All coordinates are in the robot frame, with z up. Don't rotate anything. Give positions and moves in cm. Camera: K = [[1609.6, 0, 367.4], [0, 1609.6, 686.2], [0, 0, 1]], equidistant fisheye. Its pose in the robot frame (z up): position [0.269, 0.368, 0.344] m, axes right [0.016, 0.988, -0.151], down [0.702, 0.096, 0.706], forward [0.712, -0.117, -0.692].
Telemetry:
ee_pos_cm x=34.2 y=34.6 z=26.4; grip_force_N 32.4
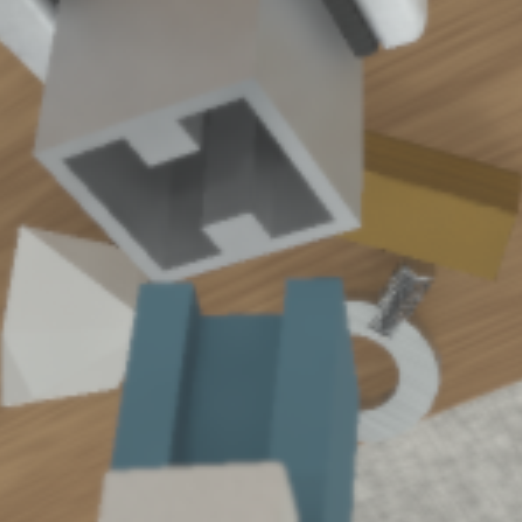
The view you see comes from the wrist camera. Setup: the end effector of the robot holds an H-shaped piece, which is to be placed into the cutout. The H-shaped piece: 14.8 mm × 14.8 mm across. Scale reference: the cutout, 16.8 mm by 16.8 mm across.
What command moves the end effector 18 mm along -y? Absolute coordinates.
x=34.2 y=32.8 z=26.4
